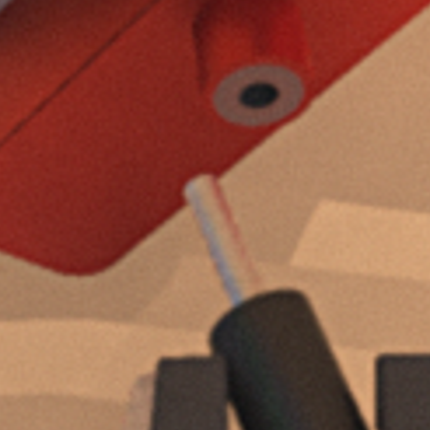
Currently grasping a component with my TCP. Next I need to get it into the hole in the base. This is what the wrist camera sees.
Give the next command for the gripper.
Tilt the component's back end 13° left, pivoting on its leading end. Shift the component 8 mm right and 3 mm to the far side. Then push it straight in.
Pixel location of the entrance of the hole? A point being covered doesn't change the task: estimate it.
[258, 95]
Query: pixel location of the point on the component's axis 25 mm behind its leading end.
[286, 386]
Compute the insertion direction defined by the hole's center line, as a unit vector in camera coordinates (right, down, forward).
[-0.13, -0.63, 0.77]
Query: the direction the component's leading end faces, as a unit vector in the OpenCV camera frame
[-0.36, -0.59, 0.72]
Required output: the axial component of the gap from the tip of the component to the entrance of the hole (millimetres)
13 mm
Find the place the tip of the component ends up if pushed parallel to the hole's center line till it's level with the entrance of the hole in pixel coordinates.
[189, 87]
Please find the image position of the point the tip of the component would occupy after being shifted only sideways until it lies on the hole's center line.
[274, 190]
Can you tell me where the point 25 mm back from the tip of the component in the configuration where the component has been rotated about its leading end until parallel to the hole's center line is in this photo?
[225, 401]
